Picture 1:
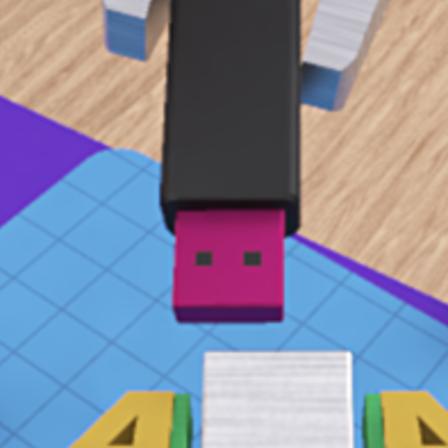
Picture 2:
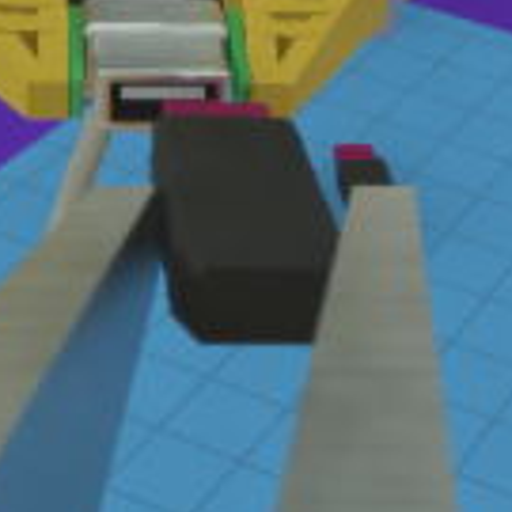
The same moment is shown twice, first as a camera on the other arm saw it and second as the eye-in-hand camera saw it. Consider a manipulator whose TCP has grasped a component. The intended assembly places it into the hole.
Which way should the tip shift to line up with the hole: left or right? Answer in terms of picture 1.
right
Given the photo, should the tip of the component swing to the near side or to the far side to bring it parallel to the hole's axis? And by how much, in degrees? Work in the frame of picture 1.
near side, 3°
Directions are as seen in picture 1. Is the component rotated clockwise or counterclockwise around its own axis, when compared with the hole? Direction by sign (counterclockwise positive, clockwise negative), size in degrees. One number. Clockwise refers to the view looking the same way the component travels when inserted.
-2
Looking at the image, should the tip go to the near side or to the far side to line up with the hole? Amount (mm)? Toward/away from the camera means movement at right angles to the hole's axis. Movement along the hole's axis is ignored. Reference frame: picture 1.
0.0 mm
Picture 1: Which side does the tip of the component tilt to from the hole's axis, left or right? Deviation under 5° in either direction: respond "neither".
neither
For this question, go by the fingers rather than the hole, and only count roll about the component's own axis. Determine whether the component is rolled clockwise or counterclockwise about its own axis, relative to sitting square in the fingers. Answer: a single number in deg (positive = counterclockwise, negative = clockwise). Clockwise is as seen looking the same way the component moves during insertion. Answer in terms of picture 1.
-7
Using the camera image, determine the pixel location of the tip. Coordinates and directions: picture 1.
(228, 315)
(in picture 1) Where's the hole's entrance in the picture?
(277, 365)
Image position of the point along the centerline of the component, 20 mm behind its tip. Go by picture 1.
(232, 159)
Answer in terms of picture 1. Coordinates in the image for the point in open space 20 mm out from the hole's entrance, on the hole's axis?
(277, 208)
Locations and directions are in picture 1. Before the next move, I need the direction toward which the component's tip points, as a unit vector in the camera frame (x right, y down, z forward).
[-0.01, 0.95, -0.32]
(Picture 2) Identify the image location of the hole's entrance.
(163, 102)
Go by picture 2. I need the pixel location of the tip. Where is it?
(214, 119)
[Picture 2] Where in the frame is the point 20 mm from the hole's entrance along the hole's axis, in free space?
(176, 166)
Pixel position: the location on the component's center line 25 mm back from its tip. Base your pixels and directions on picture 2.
(235, 194)
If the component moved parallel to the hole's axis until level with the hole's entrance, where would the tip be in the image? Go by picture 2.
(209, 101)
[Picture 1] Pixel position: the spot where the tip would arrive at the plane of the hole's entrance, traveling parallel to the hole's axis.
(227, 364)
